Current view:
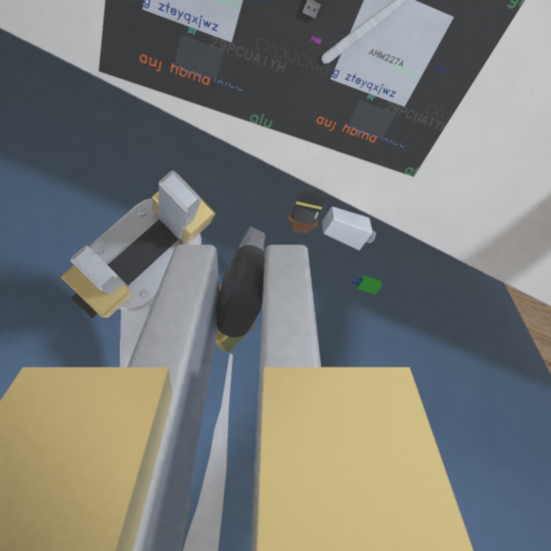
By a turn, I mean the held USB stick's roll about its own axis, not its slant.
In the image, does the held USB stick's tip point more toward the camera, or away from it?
Away
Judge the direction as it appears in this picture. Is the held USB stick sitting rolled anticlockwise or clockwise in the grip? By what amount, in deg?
Clockwise, 27°
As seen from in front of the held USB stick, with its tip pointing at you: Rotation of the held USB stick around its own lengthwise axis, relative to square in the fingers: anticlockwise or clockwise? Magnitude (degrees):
Anticlockwise, 27°
